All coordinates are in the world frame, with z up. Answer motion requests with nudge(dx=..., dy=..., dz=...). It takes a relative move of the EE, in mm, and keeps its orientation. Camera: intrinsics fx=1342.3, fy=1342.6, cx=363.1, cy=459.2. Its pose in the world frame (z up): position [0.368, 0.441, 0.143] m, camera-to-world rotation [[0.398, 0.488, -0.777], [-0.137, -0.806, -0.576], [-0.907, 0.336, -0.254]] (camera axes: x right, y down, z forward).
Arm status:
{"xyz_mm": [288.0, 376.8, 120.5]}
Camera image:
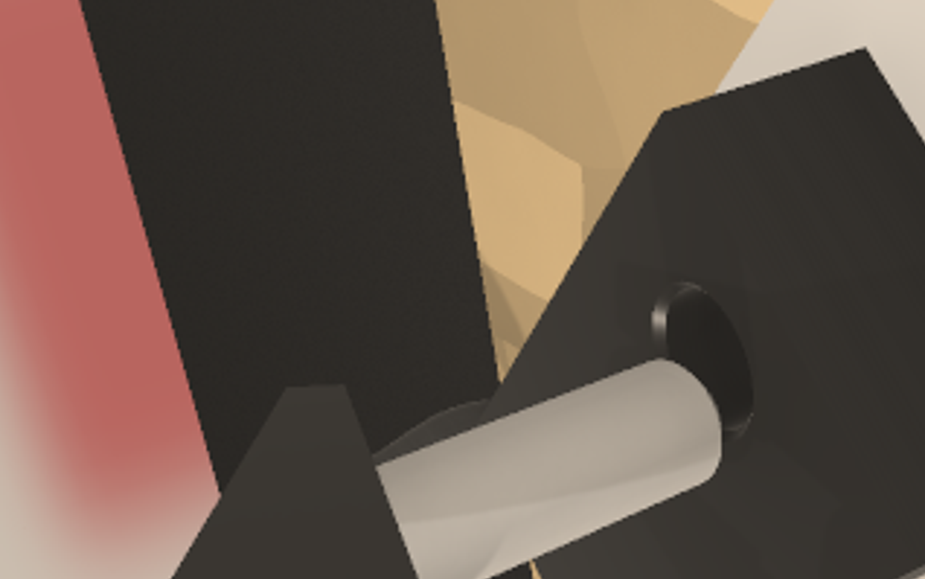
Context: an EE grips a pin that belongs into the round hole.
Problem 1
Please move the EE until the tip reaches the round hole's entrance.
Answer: nudge(dx=-4.0, dy=2.0, dz=-4.1)
